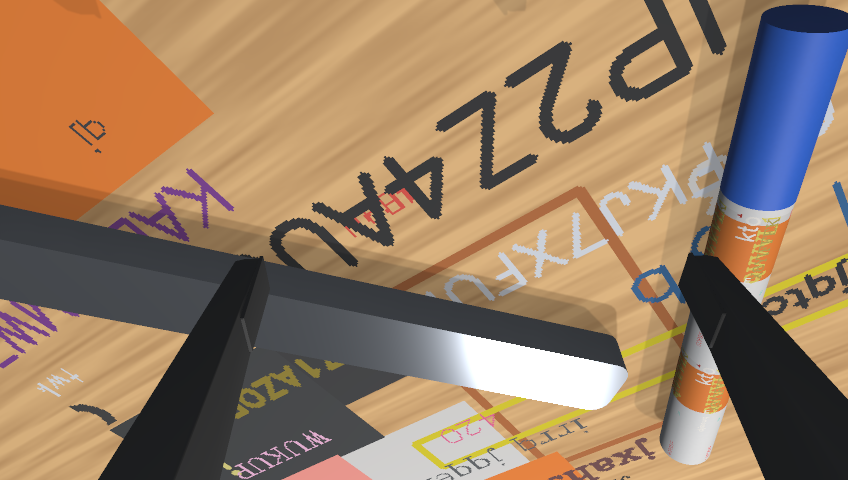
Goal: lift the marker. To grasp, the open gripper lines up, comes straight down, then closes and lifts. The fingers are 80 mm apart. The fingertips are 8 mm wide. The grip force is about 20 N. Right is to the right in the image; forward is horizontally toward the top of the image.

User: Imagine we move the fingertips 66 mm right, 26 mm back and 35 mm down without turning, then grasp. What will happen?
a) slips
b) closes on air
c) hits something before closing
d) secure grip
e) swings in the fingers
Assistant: d

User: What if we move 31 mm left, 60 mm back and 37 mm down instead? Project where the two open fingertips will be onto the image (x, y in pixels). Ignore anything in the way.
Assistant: (216, 344) and (485, 341)
